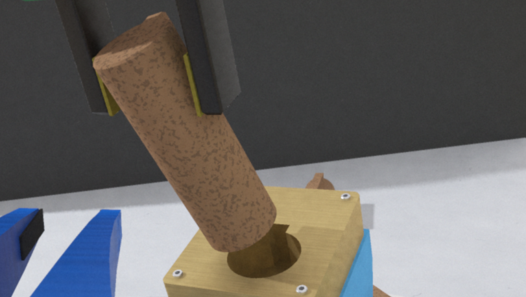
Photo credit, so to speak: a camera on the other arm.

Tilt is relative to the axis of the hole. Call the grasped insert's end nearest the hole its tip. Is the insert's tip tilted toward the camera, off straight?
No.

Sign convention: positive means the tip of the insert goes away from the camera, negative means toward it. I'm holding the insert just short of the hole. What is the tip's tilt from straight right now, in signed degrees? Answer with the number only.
2

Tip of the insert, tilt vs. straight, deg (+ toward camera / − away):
-2°

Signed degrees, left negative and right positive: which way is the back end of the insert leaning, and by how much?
-15°

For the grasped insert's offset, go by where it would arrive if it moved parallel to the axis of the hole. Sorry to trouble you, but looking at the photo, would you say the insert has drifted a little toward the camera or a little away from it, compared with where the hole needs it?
away

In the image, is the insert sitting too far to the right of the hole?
No
